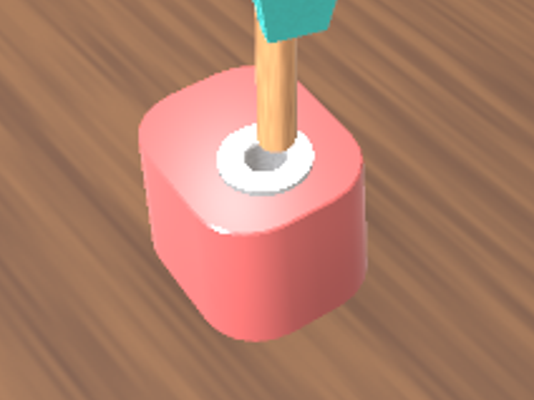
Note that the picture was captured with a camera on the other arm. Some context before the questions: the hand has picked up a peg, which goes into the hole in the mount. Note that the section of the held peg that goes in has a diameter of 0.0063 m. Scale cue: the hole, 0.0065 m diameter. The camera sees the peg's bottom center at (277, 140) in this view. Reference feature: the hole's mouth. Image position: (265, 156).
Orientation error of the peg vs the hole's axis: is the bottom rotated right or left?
Left

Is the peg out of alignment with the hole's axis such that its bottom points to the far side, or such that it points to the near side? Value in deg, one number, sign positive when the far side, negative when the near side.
1

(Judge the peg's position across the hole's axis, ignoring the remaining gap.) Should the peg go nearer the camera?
Yes

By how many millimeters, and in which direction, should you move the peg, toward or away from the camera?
1.8 mm toward the camera

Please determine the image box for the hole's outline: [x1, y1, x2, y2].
[245, 142, 285, 171]

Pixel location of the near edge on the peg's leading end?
(278, 154)

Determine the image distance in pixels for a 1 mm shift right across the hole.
6.2

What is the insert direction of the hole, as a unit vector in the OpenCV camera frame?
[0.03, 0.85, 0.53]

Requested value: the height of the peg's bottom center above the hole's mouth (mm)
1.6

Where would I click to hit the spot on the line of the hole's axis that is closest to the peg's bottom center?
(264, 148)

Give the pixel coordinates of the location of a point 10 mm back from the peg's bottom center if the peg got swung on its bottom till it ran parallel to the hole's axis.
(273, 93)

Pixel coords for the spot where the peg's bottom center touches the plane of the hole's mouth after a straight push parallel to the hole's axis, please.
(277, 147)
